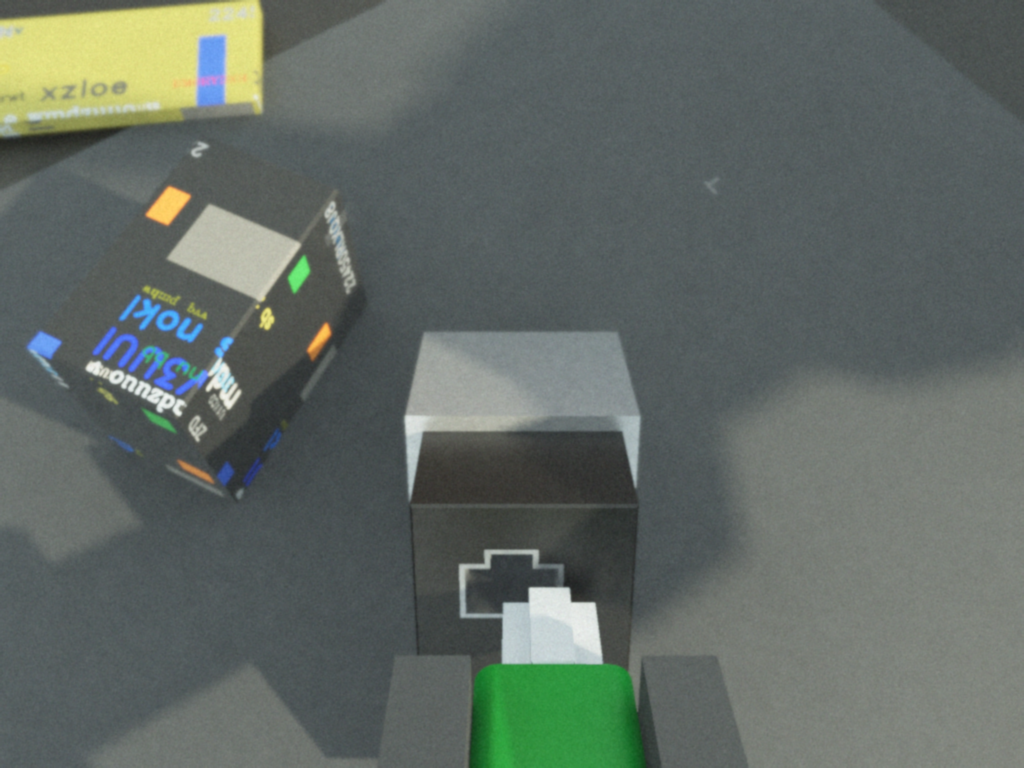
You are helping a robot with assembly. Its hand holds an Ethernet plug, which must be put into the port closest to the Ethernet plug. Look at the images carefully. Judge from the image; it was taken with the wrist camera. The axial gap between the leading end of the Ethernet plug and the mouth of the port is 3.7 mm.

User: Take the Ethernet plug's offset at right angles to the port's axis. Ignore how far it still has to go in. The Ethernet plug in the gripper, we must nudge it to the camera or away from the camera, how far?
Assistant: To the camera, 2.5 mm.
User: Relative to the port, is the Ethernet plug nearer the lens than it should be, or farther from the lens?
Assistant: Farther
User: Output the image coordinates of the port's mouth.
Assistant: (511, 591)
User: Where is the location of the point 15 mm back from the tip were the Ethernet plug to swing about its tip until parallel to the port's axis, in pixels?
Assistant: (553, 706)
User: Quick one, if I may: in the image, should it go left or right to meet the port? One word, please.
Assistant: left
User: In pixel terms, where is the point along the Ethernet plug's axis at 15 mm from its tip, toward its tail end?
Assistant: (552, 701)
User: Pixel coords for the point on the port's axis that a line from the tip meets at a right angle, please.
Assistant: (511, 608)
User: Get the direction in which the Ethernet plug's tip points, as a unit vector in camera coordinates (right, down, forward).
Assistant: [0.00, -0.37, 0.93]
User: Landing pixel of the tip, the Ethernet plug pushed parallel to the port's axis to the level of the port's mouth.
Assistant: (547, 605)
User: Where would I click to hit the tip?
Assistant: (548, 623)
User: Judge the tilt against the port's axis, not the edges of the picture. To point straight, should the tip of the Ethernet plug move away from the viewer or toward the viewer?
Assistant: toward
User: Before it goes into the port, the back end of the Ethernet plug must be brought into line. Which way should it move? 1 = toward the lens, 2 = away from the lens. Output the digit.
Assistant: 2
